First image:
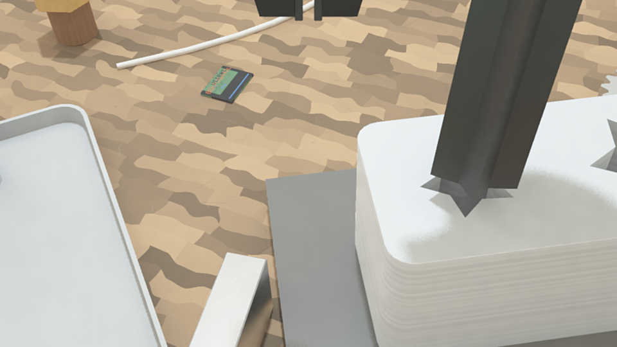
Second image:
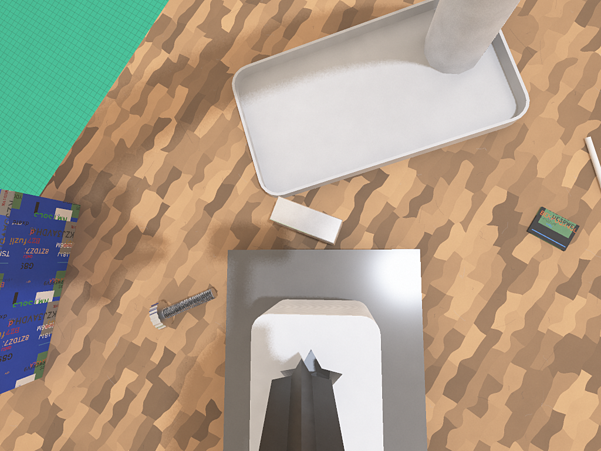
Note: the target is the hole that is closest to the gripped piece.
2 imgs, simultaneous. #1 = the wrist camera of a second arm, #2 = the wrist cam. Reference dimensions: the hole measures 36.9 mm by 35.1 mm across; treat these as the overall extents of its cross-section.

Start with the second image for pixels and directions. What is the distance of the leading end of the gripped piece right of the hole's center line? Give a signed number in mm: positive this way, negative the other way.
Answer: -4.5

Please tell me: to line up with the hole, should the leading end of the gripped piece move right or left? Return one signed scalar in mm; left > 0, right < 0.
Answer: -4.5

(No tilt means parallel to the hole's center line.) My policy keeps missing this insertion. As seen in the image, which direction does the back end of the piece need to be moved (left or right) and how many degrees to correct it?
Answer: Left, 8 degrees

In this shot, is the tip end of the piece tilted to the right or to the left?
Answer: It's tilted to the left.

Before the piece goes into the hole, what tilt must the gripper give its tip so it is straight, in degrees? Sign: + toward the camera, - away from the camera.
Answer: -5°

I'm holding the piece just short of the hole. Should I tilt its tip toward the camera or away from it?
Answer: Away from the camera.
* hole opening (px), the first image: x=466, y=181
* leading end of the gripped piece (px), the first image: x=472, y=175
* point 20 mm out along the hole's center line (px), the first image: x=473, y=145
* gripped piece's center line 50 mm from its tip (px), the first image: x=504, y=64
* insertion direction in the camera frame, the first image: [0.03, 0.68, 0.73]
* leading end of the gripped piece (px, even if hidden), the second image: x=301, y=388
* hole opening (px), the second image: x=311, y=383
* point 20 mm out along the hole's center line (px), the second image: x=308, y=397
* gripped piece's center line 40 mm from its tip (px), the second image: x=301, y=434
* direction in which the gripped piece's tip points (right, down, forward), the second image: [0.01, -0.01, 1.00]
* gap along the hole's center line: 8.5 mm
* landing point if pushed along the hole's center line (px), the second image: x=303, y=382
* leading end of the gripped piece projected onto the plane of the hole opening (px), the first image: x=469, y=189
